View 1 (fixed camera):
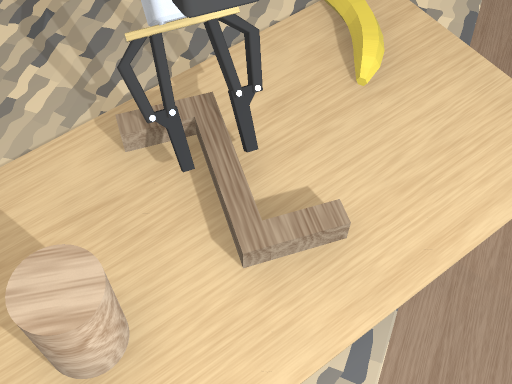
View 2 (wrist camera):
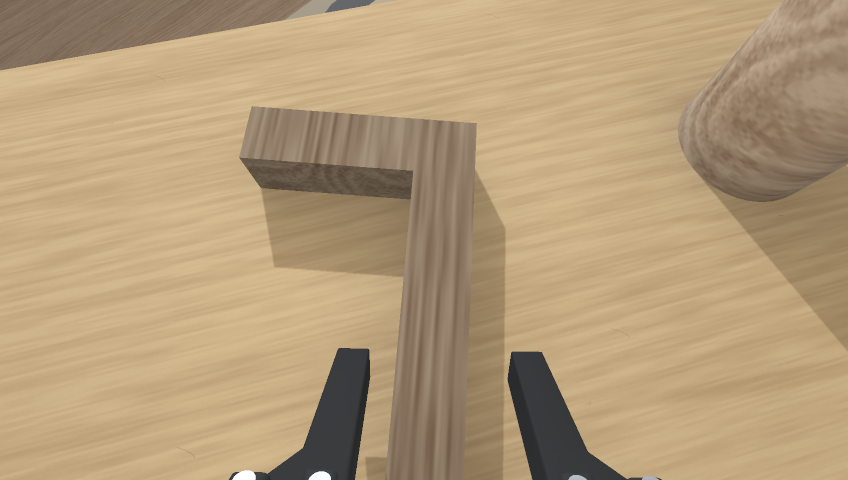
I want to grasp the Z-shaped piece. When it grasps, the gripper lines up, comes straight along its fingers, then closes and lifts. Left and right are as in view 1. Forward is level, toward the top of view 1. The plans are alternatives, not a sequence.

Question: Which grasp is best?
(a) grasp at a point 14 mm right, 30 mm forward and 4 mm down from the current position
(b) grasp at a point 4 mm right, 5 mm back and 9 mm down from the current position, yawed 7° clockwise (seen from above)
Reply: (b)

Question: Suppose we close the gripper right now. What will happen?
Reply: It's held firmly, and lifts cleanly.

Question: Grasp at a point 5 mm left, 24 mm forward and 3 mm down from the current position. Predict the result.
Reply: It's held firmly, and lifts cleanly.

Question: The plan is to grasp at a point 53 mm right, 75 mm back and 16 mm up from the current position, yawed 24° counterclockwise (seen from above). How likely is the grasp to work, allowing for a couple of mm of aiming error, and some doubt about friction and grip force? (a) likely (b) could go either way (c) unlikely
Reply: c

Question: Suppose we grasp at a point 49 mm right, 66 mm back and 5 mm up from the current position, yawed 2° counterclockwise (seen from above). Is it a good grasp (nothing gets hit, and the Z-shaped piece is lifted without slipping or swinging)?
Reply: No.

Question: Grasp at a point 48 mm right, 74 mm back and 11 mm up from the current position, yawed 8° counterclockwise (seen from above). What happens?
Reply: The fingers miss it, and close on air.
